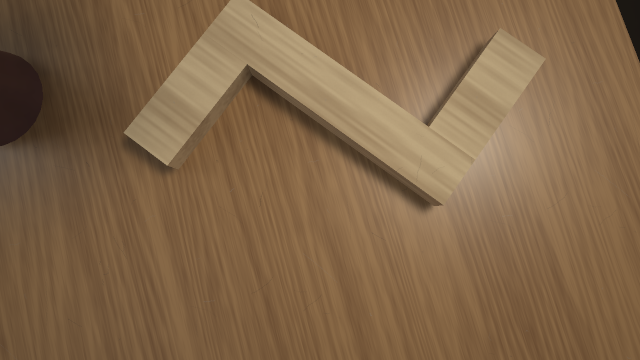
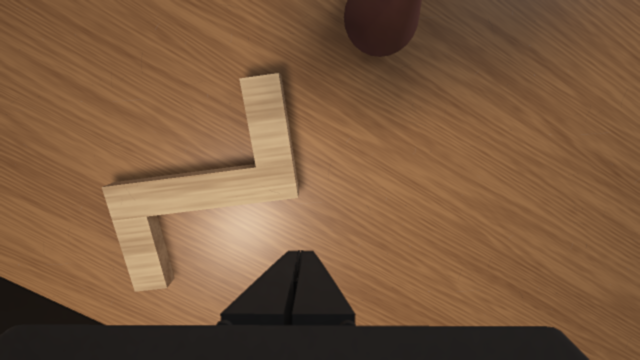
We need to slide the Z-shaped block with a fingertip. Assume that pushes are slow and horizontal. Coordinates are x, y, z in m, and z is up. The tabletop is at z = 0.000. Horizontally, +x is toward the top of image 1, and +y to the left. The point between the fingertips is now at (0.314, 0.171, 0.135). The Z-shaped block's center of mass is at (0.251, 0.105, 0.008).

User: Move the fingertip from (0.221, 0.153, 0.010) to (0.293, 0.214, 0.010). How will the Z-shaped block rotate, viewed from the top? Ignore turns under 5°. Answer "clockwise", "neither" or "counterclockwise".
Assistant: clockwise
